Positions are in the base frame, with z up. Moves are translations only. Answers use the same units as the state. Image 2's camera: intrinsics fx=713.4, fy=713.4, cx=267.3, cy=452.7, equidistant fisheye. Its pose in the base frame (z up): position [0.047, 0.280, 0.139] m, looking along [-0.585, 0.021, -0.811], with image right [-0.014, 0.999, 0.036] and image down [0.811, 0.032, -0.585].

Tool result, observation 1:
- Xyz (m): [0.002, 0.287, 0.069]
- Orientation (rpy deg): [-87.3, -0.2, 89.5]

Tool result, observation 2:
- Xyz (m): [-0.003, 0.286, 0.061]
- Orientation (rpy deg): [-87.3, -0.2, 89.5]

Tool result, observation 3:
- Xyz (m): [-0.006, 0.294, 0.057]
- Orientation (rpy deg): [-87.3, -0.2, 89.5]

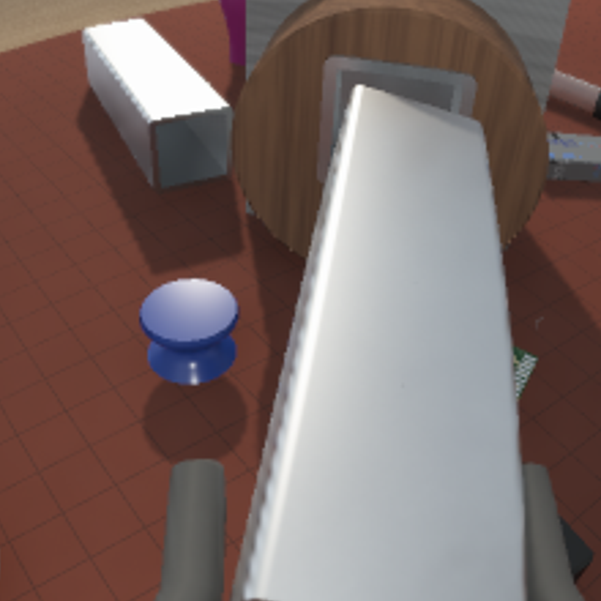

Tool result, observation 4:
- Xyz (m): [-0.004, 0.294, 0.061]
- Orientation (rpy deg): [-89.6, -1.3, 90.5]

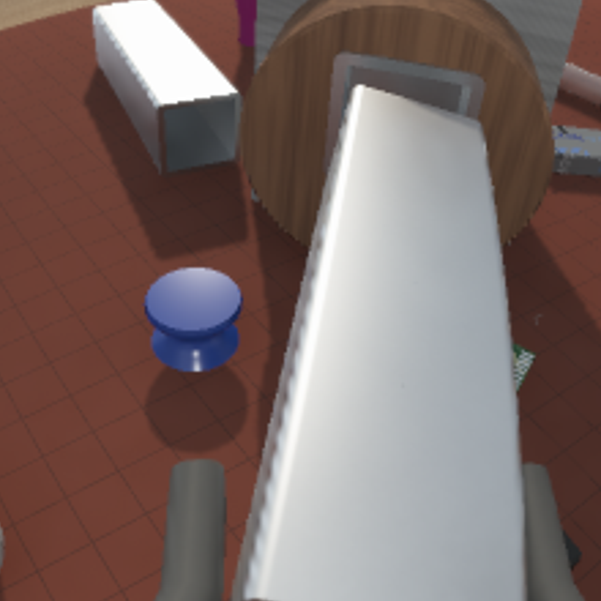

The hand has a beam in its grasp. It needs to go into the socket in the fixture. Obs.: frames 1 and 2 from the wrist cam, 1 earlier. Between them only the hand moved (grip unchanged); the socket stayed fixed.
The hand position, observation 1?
[0.002, 0.287, 0.069]
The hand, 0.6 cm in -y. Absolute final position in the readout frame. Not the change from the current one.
[-0.004, 0.288, 0.061]
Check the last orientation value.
[-89.6, -1.3, 90.5]
